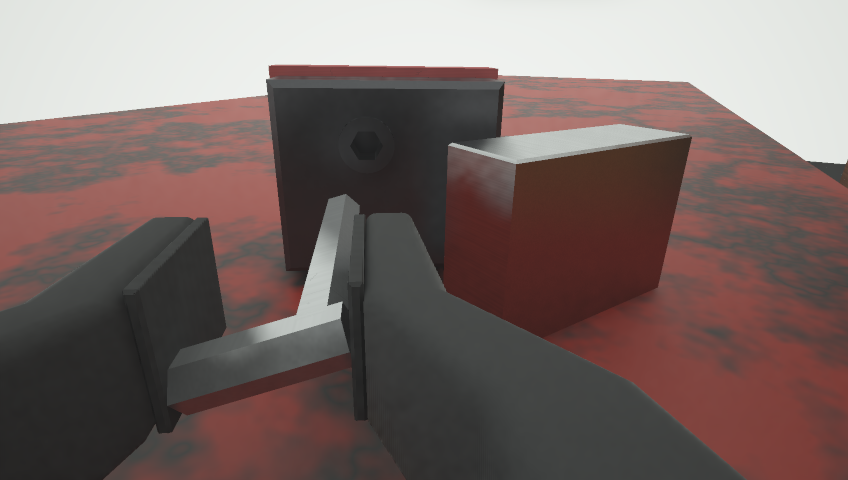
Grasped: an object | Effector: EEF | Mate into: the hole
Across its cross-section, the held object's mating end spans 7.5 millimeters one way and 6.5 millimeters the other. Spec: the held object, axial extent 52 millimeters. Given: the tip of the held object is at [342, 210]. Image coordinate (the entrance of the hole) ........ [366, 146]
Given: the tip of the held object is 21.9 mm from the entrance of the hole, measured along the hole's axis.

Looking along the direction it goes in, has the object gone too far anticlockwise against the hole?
Yes
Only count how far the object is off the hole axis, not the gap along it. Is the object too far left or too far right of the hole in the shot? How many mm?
Left, 5.3 mm
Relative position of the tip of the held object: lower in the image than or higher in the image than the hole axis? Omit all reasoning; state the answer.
lower
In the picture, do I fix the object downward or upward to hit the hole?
Fix it upward in the picture.
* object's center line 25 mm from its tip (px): [334, 258]
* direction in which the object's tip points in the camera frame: [-0.10, -0.37, 0.92]
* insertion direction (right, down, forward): [-0.10, -0.37, 0.92]
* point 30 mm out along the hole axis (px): [365, 176]
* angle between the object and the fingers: 0.0°
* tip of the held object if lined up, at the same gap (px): [365, 166]
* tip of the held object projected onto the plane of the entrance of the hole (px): [347, 182]
